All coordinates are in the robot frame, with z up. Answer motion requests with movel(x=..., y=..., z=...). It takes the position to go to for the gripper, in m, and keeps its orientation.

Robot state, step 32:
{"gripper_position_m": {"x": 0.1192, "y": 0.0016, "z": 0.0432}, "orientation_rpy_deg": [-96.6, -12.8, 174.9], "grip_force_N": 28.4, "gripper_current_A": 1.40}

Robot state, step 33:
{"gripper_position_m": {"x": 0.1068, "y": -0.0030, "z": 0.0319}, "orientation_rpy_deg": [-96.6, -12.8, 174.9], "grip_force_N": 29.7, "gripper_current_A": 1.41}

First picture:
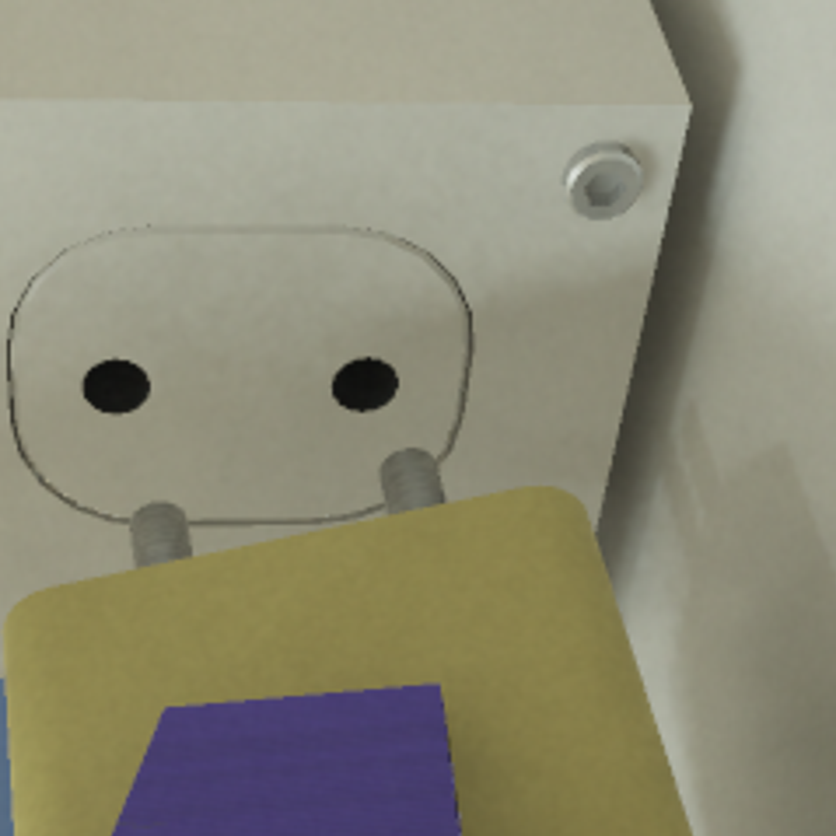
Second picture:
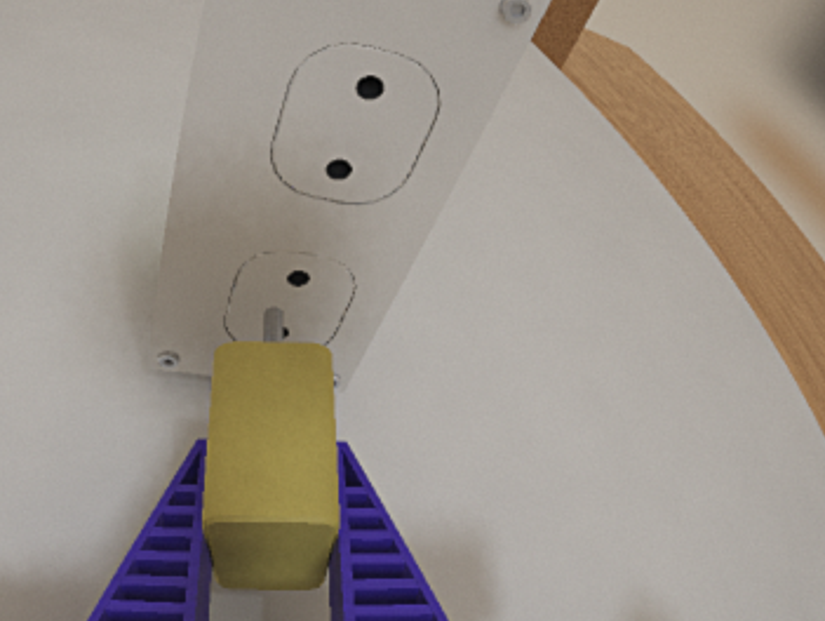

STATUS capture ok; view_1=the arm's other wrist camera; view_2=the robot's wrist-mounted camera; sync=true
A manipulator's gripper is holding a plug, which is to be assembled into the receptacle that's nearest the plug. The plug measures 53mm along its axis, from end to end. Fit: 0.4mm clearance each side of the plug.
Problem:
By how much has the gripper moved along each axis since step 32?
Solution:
{"x": -0.0124, "y": -0.0046, "z": -0.0113}
